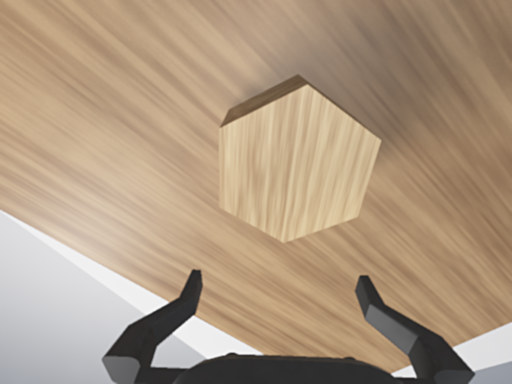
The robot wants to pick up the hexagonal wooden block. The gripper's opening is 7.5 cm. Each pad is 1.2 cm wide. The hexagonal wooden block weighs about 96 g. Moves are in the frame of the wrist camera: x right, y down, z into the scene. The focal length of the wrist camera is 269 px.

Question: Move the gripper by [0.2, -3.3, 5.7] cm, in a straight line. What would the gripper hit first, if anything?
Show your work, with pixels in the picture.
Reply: Path of the gripper's tip: [279, 281] to [274, 207]
Height above the table: 6.0 cm to -0.6 cm
After 6.1 cm, a finger hits the table at [335, 220].
Answer: The table
